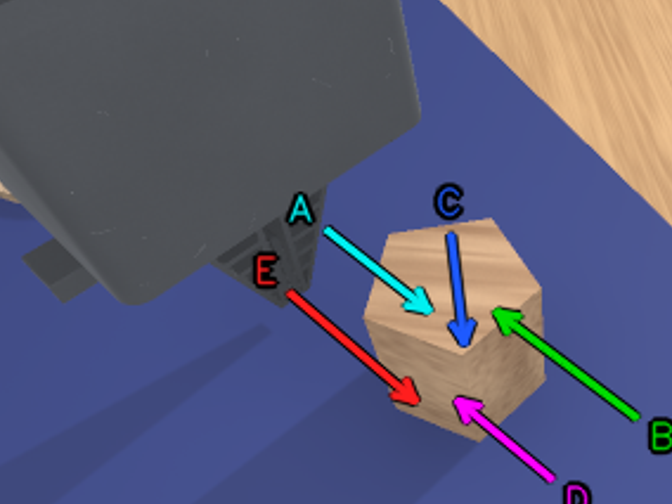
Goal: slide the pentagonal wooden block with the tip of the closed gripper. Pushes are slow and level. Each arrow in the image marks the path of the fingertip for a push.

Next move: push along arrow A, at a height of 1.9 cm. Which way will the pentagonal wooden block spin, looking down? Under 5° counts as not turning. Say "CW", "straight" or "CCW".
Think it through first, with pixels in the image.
The push goes from (327, 230) to (427, 309).
In the image, it goes mostly right.
The center of mass is at (459, 331). Projected to the push's height, it's at (460, 336).
The push's line passes through the center of mass.
Pushing right, through the center of mass, slides it with almost no turn.
Answer: straight
